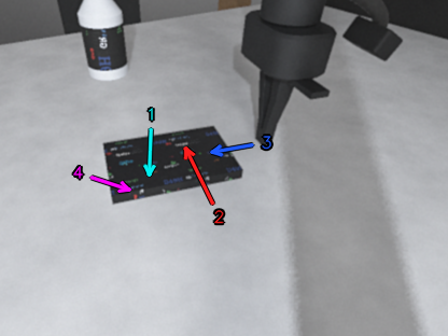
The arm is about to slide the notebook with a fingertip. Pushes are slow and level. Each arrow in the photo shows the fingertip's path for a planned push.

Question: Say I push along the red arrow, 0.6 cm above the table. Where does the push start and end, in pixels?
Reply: From [212, 203] to [185, 148]

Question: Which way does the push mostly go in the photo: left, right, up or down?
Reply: up

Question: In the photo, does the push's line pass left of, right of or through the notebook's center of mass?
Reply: Right of it

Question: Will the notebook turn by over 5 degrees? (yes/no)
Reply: yes
